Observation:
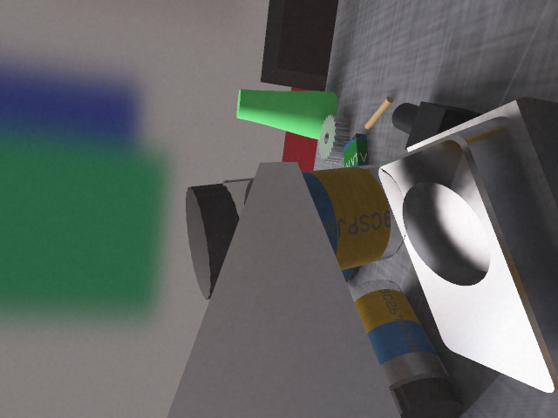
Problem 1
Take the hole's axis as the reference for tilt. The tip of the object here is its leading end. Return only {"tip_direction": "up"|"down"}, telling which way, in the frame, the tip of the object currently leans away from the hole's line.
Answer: {"tip_direction": "down"}
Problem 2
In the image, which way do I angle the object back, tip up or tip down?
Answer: Tip up
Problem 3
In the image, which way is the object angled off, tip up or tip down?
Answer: Tip down
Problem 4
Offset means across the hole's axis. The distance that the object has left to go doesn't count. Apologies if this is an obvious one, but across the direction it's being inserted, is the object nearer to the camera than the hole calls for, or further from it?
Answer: further
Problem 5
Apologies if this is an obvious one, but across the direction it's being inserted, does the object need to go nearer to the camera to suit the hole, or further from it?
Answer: nearer
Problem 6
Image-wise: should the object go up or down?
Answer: Down
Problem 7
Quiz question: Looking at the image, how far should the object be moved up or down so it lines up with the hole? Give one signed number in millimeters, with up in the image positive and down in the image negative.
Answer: -21 mm
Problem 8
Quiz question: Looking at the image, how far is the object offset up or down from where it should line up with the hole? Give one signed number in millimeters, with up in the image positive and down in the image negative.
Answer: +21 mm
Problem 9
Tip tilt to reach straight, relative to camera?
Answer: 11° toward the camera.
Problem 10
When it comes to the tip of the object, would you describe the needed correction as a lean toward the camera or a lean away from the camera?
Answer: Toward
